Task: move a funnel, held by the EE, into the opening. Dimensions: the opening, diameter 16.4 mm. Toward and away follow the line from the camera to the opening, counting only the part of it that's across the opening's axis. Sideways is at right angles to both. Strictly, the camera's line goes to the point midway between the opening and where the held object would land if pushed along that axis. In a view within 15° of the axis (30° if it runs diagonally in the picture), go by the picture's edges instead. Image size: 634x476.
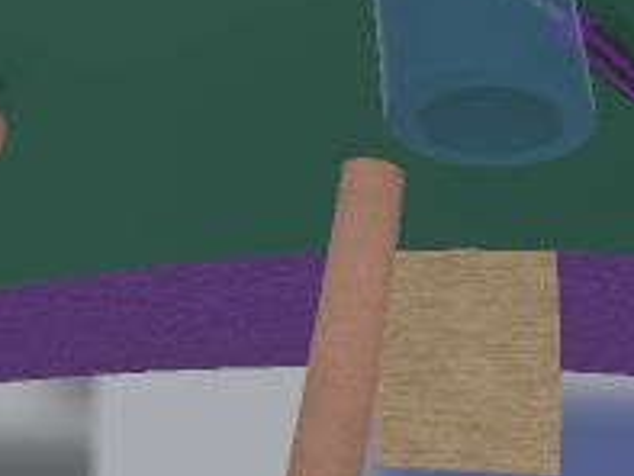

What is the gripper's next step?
Swing the funnel's back end 9° to the right, pivoting on its tip. Shift the funnel 13.3 mm to the right and 4.6 mm nearer to the camera. Then guide it straight in.

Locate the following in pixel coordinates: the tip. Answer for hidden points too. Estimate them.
[373, 171]

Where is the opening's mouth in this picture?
[490, 123]

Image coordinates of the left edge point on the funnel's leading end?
[343, 167]

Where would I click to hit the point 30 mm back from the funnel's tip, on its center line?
[333, 427]

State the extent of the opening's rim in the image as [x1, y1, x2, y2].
[414, 85, 565, 154]

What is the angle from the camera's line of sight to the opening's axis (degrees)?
62°

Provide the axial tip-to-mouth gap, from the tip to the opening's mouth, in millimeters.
3.8 mm

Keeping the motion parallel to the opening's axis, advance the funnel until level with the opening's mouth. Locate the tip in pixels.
[372, 141]
